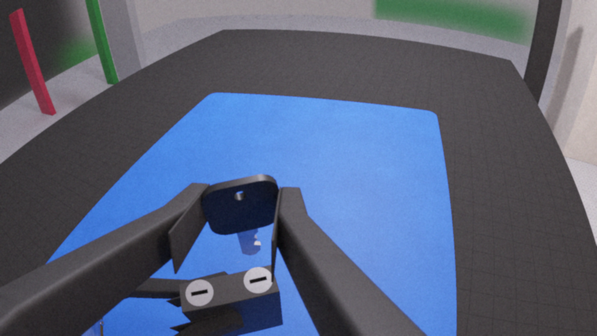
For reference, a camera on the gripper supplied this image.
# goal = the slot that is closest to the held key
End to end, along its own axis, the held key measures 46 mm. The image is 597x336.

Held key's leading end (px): (252, 253)
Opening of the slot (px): (258, 279)
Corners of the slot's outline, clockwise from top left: (249, 280), (266, 275), (267, 279), (250, 283)
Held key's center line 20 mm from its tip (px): (246, 227)
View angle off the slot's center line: 24°
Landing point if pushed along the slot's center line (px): (257, 278)
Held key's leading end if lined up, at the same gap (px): (252, 255)
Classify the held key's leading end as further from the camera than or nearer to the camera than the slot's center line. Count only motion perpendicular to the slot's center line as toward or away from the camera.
Further
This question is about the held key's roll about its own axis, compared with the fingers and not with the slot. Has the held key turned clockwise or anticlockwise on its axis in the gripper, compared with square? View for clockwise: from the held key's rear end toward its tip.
Anticlockwise
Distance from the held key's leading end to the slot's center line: 1.0 mm
